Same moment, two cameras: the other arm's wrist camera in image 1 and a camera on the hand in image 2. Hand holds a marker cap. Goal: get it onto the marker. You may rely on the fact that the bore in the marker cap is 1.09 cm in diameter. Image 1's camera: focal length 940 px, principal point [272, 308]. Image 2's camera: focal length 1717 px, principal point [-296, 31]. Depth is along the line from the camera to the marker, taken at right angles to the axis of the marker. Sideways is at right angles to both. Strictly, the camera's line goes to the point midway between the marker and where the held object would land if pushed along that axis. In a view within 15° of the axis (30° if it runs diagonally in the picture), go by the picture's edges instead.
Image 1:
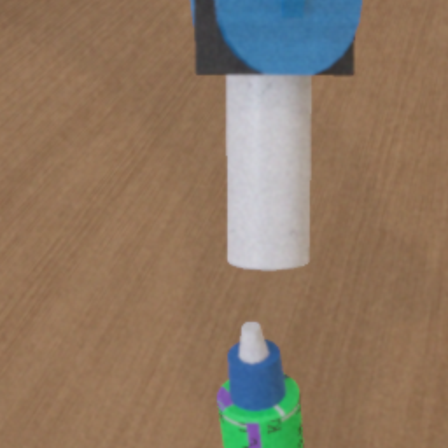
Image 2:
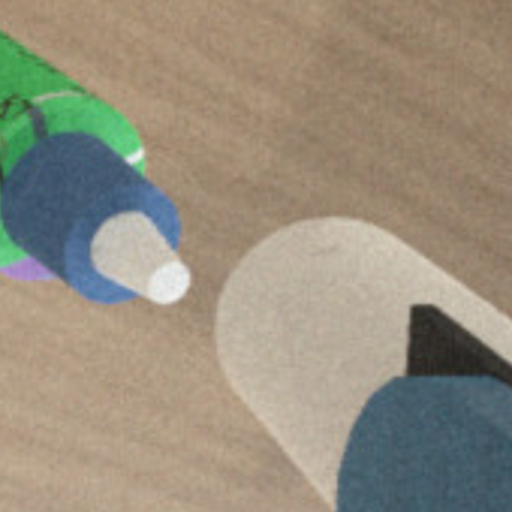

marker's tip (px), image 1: [250, 326]
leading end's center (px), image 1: [268, 262]
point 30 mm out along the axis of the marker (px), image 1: [233, 168]
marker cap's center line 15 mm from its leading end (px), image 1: [268, 169]
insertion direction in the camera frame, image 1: [0.08, 0.82, 0.56]
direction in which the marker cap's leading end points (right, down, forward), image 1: [0.00, 0.97, 0.24]
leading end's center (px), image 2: [323, 322]
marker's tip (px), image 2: [169, 282]
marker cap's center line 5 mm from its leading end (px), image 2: [355, 352]
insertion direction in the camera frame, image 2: [-0.31, -0.32, 0.89]
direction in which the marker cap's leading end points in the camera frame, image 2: [0.00, -0.17, 0.99]
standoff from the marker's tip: 13.1 mm
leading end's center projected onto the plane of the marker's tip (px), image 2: [199, 229]
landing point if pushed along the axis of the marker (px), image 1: [274, 327]
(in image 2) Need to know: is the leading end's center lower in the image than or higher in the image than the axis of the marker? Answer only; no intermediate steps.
higher
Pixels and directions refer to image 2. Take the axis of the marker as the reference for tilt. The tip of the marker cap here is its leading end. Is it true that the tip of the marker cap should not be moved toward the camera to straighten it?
No
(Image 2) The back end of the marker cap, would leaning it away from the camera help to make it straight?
Yes
